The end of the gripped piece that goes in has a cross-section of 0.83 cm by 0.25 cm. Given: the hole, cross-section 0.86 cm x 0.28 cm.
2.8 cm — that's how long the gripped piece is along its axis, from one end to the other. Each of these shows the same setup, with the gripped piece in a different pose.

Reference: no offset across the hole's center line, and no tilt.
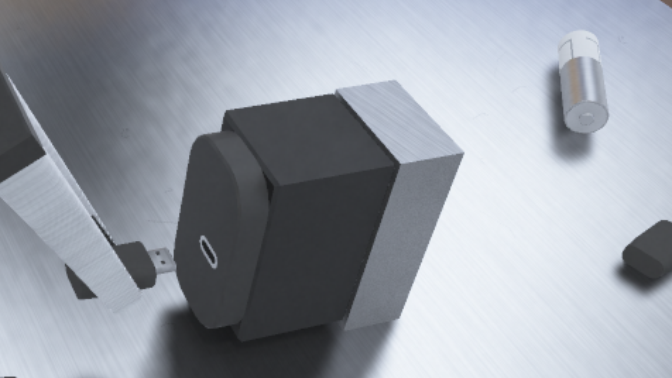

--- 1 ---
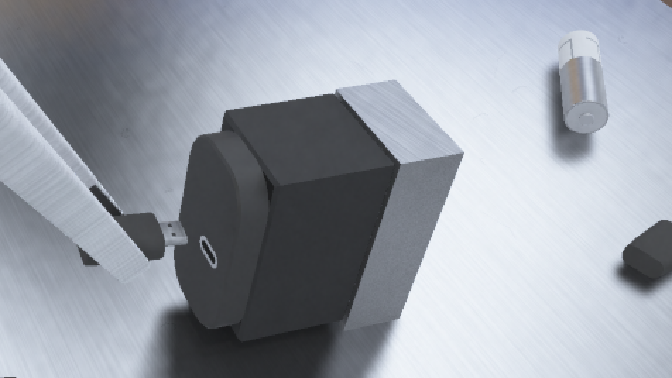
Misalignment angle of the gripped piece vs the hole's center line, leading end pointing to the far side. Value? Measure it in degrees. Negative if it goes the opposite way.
-4
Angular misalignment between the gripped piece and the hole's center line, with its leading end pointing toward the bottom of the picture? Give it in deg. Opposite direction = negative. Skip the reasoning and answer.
4
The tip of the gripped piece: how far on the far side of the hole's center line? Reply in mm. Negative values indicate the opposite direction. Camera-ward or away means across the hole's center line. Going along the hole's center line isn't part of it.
-6
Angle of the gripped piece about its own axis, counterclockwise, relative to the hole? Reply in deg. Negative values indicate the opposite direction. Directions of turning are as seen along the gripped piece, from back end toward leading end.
2
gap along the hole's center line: 8 mm

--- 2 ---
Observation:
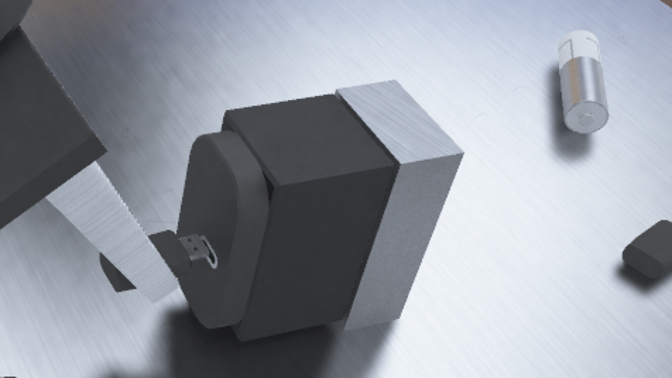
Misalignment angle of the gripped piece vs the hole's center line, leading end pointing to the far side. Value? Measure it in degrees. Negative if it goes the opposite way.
1
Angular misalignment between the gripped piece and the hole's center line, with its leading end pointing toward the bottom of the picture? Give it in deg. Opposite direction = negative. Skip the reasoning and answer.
-4
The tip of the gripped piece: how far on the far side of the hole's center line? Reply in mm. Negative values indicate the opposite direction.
2
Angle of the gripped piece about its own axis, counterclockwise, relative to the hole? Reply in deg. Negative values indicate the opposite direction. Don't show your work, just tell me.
-1
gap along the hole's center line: 0 mm

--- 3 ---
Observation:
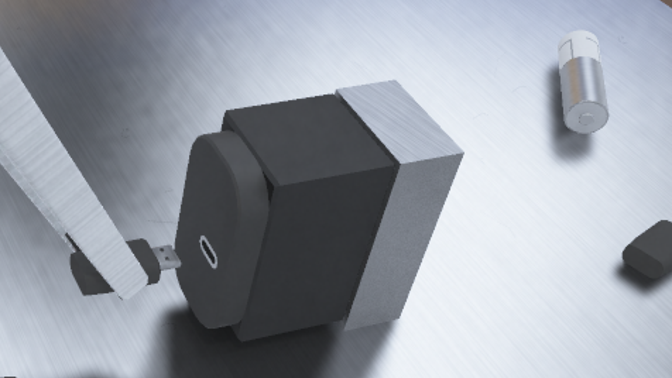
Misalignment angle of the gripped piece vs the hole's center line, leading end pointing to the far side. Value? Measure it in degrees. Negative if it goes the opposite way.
0
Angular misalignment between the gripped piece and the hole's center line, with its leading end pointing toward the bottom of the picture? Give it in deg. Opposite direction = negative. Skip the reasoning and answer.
0
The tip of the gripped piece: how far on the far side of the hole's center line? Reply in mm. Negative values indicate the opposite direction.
2
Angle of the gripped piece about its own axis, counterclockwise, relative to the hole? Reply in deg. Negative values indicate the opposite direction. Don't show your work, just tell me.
3
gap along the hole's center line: 9 mm

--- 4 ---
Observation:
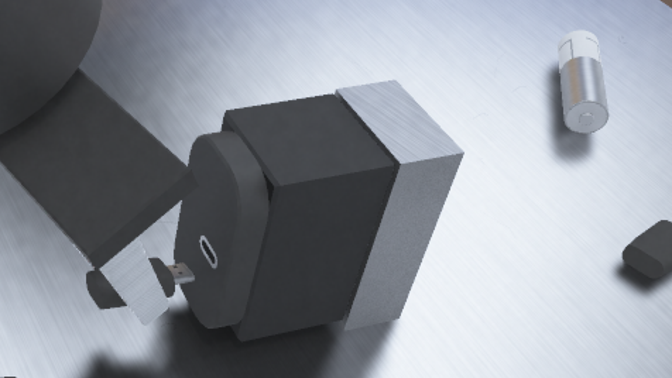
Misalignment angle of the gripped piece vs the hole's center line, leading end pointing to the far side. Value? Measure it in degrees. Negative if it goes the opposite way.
0
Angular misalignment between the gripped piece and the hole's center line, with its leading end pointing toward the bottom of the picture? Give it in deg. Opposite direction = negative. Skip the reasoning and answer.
0
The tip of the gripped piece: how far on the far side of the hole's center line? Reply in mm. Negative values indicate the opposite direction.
8
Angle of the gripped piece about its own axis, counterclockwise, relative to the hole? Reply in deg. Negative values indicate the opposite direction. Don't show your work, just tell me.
15
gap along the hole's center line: 4 mm

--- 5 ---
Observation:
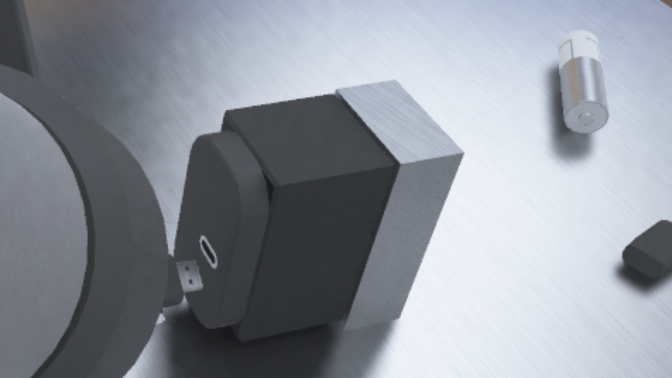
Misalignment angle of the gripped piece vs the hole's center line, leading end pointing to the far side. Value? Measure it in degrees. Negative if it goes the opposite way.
2
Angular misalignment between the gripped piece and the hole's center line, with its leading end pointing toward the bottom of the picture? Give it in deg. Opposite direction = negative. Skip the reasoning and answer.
1
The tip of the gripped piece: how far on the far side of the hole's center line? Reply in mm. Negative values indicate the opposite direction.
-1
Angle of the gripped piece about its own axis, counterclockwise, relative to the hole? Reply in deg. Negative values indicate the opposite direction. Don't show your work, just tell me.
-31
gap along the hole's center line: 4 mm

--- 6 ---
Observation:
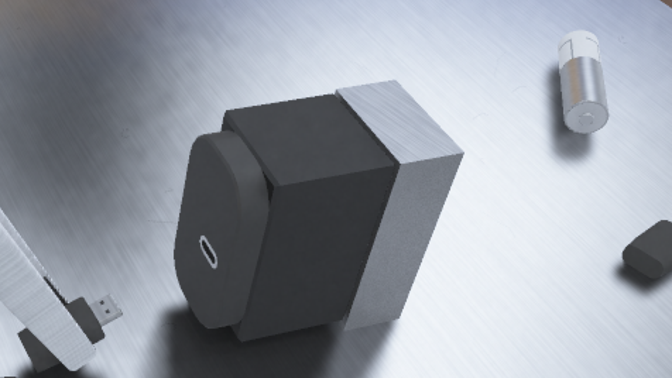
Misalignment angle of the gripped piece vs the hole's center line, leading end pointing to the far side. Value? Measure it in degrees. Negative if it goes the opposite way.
-13
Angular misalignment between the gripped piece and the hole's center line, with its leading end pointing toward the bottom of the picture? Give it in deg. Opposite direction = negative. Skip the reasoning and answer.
-18
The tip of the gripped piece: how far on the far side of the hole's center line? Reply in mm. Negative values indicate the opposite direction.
10
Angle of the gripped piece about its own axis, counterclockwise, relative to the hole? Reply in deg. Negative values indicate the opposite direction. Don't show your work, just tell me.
2
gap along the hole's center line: 25 mm

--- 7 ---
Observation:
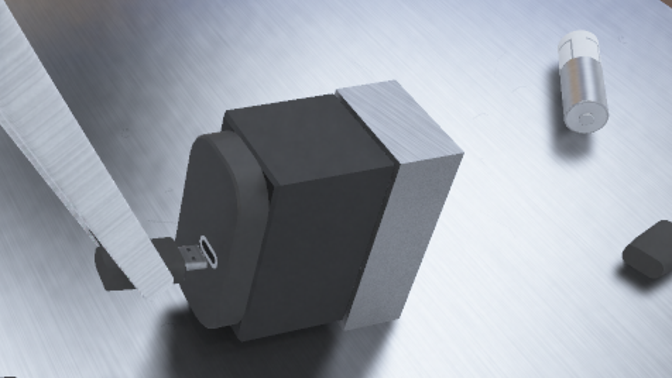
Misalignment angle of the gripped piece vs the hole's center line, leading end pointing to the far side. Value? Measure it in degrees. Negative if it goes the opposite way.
-2
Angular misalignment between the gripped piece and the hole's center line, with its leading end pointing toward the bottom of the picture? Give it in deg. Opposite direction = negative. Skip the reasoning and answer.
4
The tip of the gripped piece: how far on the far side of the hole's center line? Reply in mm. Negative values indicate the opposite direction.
-5
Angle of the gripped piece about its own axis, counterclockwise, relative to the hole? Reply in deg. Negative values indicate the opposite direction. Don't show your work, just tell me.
3
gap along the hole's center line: 4 mm
